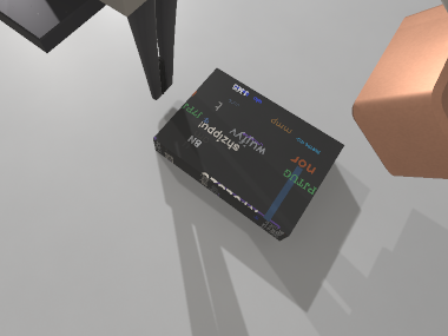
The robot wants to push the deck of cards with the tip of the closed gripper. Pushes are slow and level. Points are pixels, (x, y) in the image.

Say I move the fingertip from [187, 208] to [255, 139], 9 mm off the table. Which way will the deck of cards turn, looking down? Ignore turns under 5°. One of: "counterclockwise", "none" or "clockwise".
none
